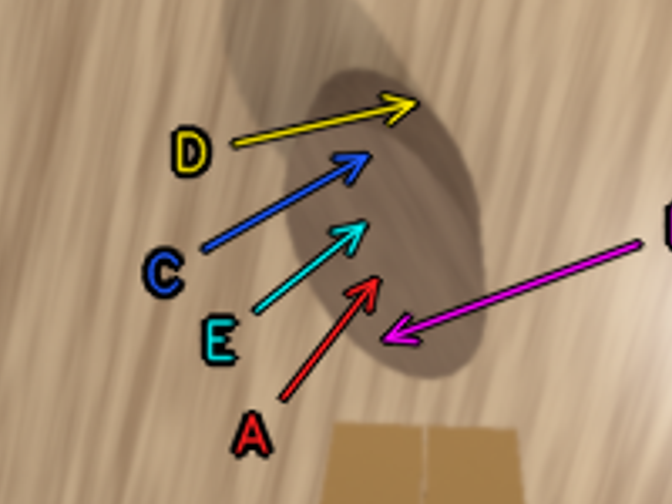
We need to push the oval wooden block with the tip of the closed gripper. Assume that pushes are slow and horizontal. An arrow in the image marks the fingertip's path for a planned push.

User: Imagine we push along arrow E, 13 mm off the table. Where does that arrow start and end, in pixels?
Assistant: From (256, 310) to (362, 225)

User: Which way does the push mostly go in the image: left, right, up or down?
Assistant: right

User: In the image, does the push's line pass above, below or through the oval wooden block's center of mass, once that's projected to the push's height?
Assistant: Through it

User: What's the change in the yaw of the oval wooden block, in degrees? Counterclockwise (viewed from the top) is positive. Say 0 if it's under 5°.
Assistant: 0
